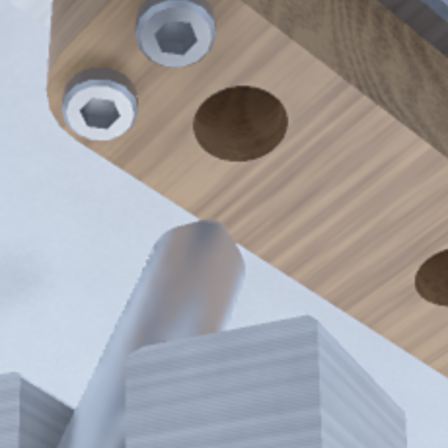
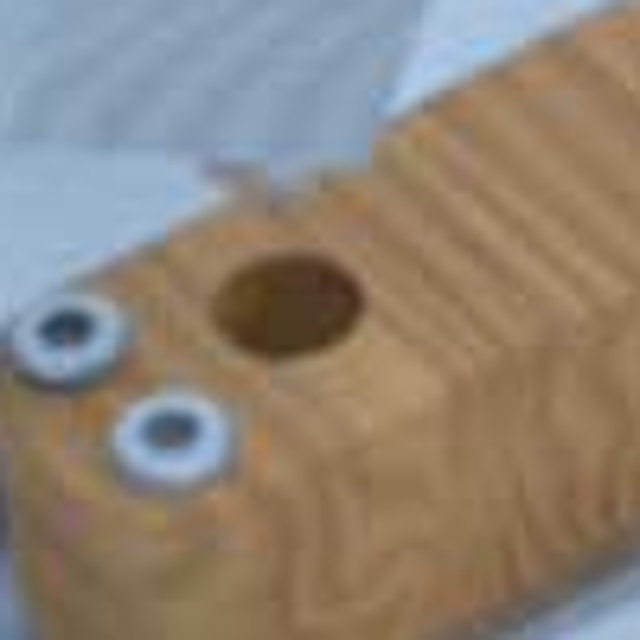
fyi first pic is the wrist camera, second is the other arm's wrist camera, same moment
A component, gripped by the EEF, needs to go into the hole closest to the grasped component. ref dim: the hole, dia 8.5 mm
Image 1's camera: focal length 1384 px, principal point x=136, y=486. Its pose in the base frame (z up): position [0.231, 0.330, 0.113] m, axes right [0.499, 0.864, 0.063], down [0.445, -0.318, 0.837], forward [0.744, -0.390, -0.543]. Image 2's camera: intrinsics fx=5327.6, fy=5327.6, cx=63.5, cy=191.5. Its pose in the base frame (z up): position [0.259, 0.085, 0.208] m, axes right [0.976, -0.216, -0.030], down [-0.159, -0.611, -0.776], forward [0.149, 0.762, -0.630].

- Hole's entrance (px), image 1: x=240, y=124
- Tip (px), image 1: x=210, y=237
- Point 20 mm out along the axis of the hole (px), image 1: x=250, y=285
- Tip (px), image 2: x=288, y=176
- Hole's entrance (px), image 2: x=287, y=306
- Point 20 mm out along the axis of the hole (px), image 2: x=257, y=28
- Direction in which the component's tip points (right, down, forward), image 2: [0.37, 0.56, 0.74]
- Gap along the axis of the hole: 12.5 mm
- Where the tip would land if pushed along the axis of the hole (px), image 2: x=305, y=347
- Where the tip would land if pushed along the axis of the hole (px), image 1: x=206, y=141

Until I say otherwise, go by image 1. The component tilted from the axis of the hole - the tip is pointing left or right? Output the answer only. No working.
Right

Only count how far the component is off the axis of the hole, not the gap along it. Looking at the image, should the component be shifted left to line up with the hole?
No

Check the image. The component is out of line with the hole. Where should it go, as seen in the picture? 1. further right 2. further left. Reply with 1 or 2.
1

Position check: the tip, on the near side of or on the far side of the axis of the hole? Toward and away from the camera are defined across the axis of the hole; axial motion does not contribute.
Far side

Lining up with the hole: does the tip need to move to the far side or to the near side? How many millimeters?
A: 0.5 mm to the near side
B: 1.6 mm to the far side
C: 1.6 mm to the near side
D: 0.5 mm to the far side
C

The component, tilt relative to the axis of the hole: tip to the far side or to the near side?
Far side

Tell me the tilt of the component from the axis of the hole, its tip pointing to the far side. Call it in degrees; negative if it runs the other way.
13

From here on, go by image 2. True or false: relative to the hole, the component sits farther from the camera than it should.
False

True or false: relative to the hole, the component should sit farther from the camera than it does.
True
